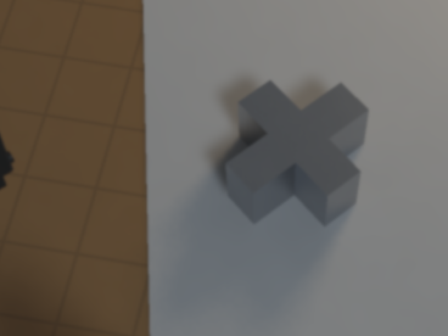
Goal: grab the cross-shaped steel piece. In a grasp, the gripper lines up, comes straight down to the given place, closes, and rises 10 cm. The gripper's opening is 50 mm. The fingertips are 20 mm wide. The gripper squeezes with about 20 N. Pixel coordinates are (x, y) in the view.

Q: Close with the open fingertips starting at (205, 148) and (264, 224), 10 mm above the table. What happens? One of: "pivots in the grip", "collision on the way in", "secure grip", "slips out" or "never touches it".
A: secure grip
